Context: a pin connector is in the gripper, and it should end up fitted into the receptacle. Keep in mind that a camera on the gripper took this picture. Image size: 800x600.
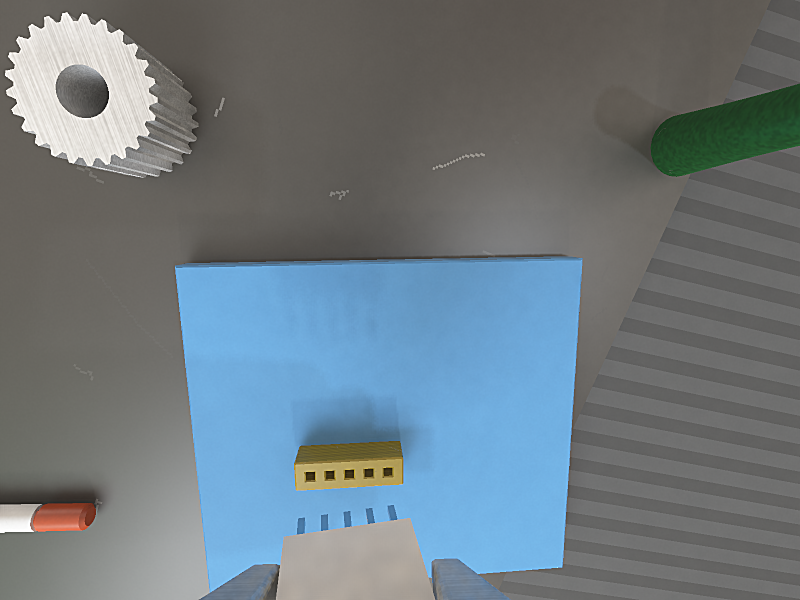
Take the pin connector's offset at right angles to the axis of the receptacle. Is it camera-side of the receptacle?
No.
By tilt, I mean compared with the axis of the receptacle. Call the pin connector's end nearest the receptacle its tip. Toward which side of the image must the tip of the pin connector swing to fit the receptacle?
Right
